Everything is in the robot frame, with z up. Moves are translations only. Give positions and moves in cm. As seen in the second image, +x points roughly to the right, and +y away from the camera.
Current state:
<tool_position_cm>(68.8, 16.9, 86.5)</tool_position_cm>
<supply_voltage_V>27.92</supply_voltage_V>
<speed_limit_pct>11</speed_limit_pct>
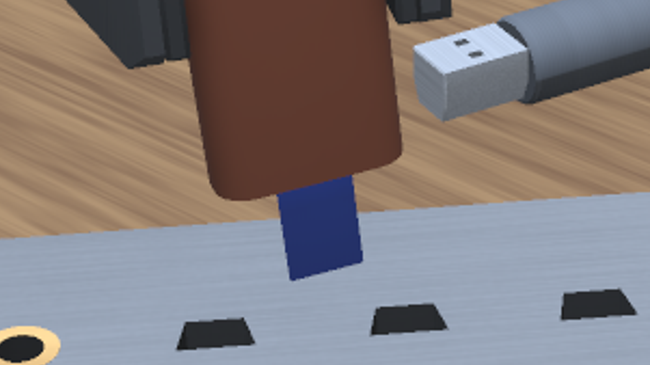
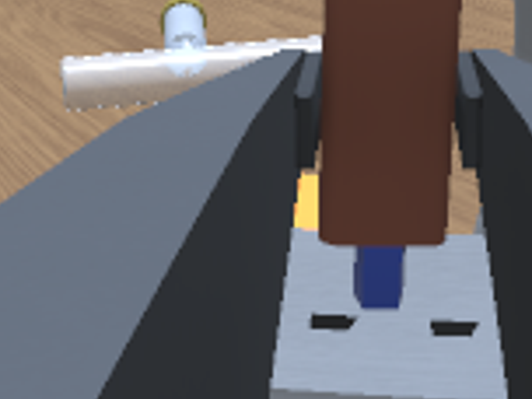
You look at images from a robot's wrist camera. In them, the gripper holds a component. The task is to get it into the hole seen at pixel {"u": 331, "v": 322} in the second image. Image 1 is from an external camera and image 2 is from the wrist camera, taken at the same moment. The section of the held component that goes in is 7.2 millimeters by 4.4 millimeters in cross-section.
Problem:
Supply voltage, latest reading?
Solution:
27.92 V
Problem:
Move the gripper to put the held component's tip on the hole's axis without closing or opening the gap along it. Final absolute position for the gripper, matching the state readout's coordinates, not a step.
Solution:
(68.1, 17.4, 86.5)
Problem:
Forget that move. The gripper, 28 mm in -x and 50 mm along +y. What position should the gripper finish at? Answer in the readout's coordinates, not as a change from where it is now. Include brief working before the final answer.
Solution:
Now at (68.8, 16.9, 86.5)
Move by (-2.8, 5.0, 0.0)
x: 68.8 - 2.8 = 66.0
y: 16.9 + 5.0 = 21.9
z: 86.5 + 0.0 = 86.5
So: (66.0, 21.9, 86.5)
